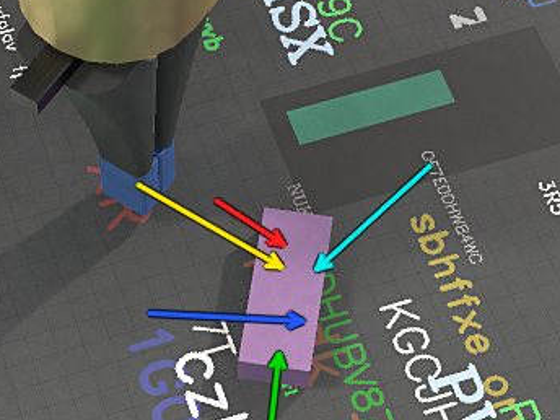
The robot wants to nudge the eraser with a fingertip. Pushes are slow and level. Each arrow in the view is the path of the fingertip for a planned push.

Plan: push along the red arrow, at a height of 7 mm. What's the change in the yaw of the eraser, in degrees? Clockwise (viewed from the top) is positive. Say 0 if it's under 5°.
26

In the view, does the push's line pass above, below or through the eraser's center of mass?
Above it

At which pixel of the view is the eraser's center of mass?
[285, 296]

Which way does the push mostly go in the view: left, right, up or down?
right

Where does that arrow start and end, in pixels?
From [216, 200] to [283, 244]
